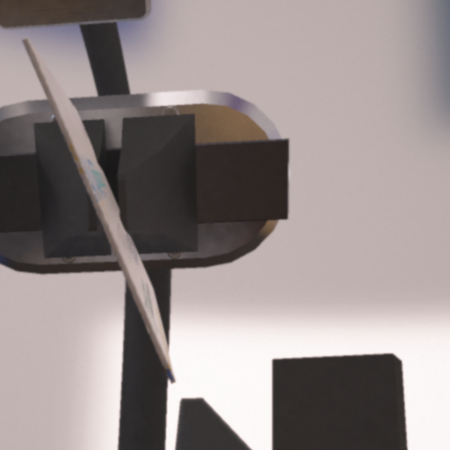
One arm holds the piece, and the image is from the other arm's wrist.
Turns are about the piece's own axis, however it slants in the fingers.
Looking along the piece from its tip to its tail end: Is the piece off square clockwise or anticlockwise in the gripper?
anticlockwise

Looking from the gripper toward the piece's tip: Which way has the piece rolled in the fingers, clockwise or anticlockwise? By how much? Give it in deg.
21 deg clockwise

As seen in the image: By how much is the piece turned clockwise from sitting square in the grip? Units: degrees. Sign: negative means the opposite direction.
-21

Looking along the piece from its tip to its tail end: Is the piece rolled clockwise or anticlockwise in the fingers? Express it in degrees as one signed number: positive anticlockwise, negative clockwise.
21
